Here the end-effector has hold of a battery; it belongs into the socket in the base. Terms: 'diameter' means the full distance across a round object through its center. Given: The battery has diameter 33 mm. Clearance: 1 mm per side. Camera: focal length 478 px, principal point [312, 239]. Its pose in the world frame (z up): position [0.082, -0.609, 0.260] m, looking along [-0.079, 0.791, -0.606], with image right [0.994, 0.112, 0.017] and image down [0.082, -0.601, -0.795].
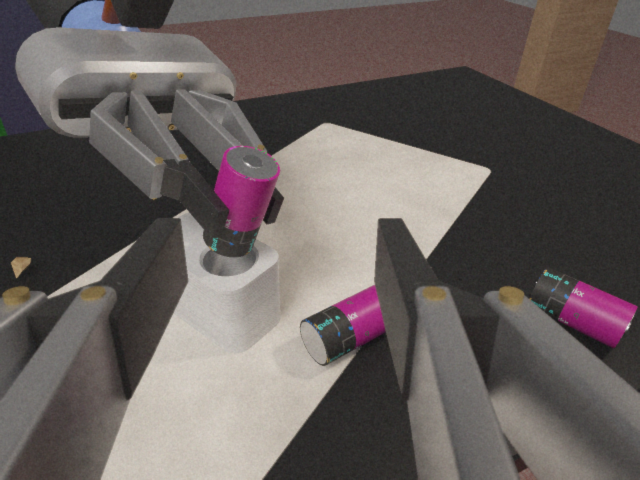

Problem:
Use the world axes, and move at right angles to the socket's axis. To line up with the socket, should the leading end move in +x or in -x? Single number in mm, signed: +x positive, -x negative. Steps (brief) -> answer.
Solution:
Move right ≈ -0.7 mm, along [0.95, 0.31, 0.00]
Move away from the camera ≈ 0.1 mm, along [-0.31, 0.95, 0.00]
x: -0.7 × 0.95 + 0.1 × -0.31 = -0.7 mm
Answer: -0.7
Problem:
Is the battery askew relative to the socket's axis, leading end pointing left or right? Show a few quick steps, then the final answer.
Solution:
Leading end at [228, 239]
50 mm back along its center line: [247, 177]
If it were straight, that would be at [220, 170]
The difference has a component of 25.8 px right
At about 1.75 px/mm, that's 25.8 / 1.75 = 14.7 mm
Its rear end leans asin(14.7 / 50) = 17° that way, so its leading end points left
Answer: left
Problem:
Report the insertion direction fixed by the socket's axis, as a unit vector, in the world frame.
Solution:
[0.00, 0.00, -1.00]
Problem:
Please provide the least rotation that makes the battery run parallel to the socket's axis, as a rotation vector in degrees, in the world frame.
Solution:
[-2, -19, 0]
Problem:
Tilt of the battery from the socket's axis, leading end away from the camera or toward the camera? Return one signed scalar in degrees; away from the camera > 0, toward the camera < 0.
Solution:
+8
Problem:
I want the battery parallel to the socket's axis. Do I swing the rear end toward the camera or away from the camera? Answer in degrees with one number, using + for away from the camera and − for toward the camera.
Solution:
+8
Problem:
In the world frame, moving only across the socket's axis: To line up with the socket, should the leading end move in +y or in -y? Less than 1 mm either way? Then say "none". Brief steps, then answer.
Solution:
Move right ≈ -0.7 mm, along [0.95, 0.31, 0.00]
Move away from the camera ≈ 0.1 mm, along [-0.31, 0.95, 0.00]
y: -0.7 × 0.31 + 0.1 × 0.95 = -0.1 mm
Answer: none
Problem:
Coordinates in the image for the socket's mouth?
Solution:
[229, 256]
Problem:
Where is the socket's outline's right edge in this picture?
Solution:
[255, 253]
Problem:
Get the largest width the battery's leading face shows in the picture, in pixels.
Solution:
52 px
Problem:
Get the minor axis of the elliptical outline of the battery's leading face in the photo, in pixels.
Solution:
34 px
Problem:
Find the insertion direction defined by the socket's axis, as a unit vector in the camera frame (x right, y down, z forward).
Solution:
[-0.02, 0.80, 0.61]
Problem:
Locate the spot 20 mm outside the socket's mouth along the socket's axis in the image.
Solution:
[226, 232]
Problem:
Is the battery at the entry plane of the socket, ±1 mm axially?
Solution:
no
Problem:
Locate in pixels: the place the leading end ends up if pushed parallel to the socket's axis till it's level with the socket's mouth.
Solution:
[230, 256]
